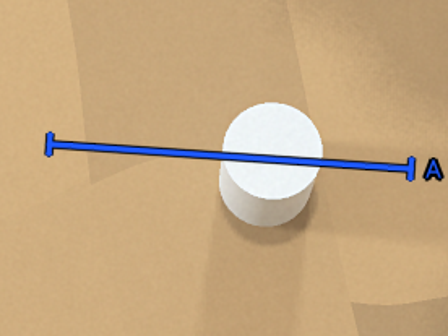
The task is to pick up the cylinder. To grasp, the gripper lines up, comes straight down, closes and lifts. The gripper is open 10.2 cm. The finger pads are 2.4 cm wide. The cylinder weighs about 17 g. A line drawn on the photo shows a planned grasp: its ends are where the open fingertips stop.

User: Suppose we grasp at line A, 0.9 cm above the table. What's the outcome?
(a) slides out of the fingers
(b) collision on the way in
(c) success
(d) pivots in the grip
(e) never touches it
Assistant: c
